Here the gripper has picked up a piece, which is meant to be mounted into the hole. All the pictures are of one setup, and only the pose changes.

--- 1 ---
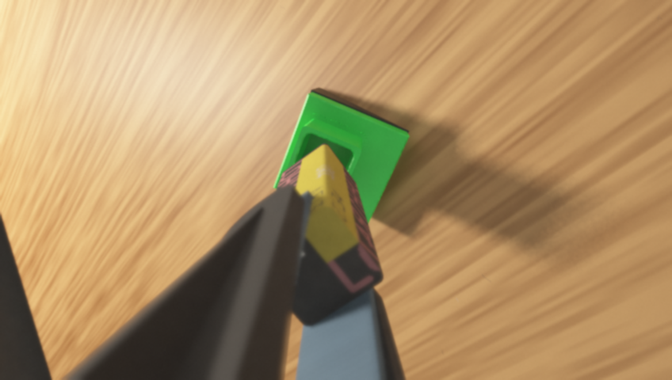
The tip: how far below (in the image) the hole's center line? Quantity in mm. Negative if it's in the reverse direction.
-1.9
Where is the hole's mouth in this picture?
[321, 165]
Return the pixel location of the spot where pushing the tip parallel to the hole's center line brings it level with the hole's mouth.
[328, 160]
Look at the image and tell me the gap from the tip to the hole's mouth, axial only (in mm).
27.1

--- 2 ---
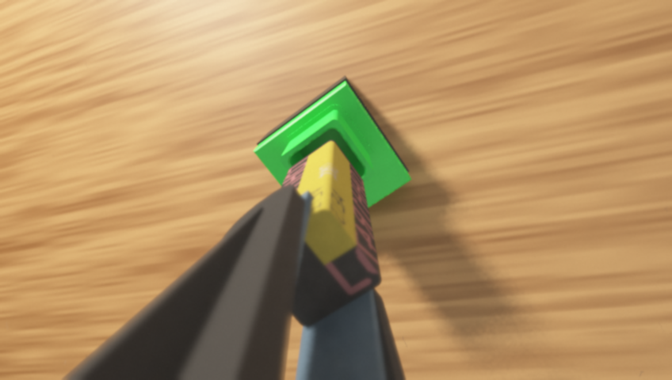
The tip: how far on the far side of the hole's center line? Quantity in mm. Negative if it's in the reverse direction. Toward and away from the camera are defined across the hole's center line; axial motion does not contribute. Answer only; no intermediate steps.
0.0
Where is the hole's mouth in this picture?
[327, 166]
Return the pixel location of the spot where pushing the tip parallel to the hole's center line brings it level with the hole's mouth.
[327, 166]
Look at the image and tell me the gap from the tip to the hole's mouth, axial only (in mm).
11.7

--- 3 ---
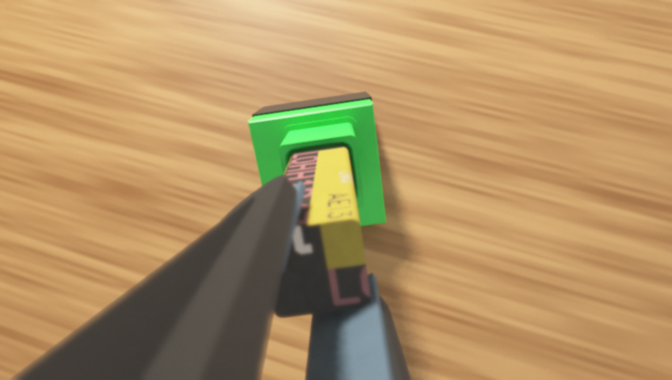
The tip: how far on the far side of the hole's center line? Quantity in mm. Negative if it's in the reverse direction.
-0.4
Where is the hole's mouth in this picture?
[322, 177]
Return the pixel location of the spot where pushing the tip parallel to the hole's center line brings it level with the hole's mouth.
[323, 176]
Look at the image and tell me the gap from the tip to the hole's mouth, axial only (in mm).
0.8
